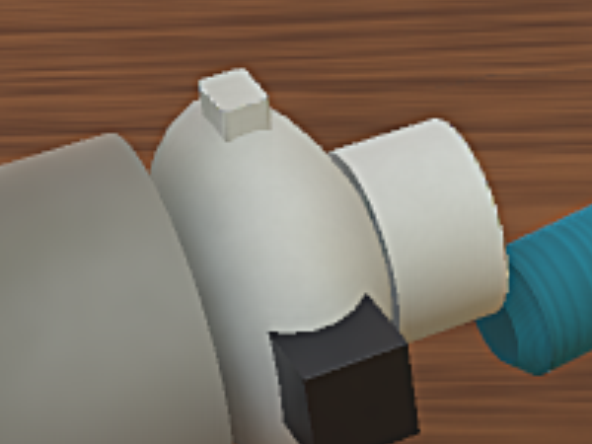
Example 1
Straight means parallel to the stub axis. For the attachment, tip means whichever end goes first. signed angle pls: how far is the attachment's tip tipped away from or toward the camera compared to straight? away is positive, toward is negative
-5°
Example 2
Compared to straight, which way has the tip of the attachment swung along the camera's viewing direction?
Toward the camera
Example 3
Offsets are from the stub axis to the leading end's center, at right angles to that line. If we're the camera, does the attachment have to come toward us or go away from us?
away from us
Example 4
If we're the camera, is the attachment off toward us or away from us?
toward us
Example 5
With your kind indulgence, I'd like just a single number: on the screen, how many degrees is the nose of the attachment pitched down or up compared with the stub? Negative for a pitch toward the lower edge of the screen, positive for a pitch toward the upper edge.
-6°
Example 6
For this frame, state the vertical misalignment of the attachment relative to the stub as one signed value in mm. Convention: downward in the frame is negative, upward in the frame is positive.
+9.1 mm
